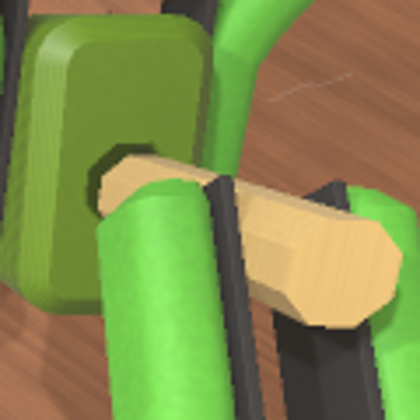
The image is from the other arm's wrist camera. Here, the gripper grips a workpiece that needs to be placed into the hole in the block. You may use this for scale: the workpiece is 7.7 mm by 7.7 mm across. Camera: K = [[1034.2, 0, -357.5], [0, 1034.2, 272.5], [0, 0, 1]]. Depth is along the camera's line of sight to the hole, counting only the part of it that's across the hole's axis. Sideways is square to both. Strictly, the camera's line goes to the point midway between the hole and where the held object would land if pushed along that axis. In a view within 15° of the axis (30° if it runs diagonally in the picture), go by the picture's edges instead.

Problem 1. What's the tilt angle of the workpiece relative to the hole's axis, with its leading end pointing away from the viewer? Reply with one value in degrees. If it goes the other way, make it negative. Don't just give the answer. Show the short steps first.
Leading end at (138, 194)
30 mm back along its center line: (333, 270)
If it were straight, that would be at (333, 270)
The difference has a component of 0.0 px away from the viewer
At about 13.21 px/mm, that's 0.0 / 13.21 = 0.0 mm
Its rear end leans asin(0.0 / 30) = 0° that way
Answer: 0
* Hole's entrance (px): (130, 186)
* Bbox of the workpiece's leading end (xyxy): [98, 155, 178, 233]
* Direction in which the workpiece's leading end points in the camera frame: [0.00, -0.25, 0.97]
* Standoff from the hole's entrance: 0.1 mm
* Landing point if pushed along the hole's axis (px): (138, 194)
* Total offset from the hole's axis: 1.1 mm
